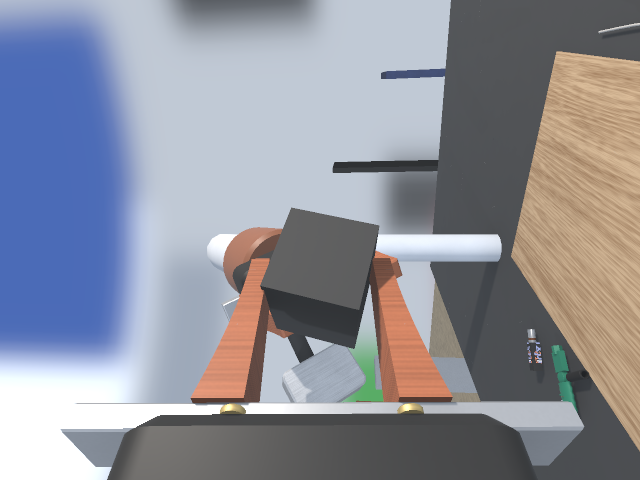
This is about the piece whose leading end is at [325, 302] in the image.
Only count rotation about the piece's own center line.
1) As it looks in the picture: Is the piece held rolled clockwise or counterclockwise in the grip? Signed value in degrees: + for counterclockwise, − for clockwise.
-16
